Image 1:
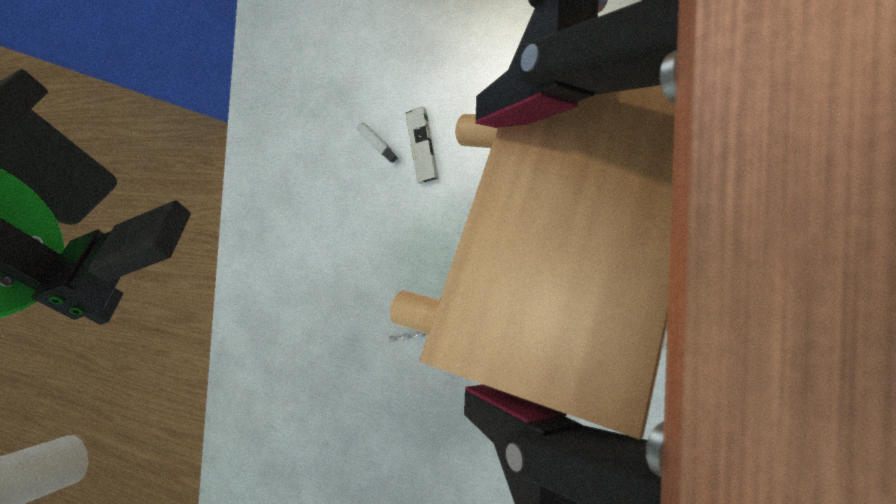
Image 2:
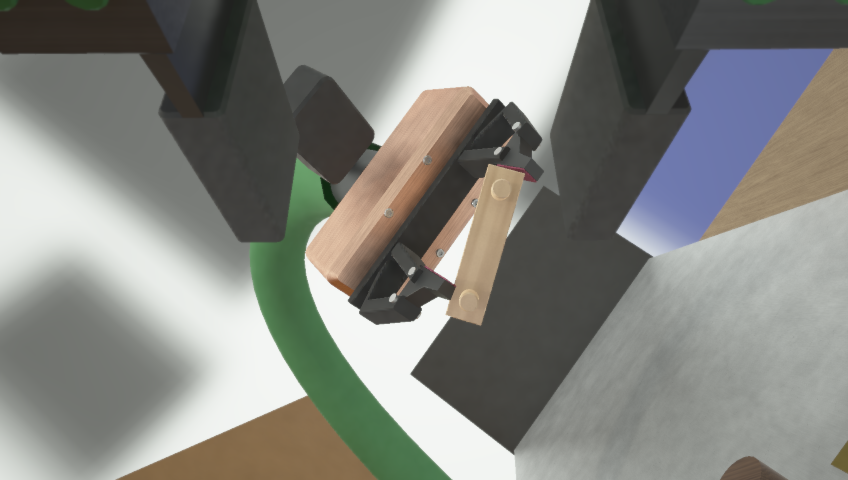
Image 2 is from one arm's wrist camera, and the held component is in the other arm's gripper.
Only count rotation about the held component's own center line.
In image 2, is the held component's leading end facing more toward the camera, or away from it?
toward

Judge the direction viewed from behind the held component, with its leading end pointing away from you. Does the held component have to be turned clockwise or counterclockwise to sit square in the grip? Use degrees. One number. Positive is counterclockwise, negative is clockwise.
19
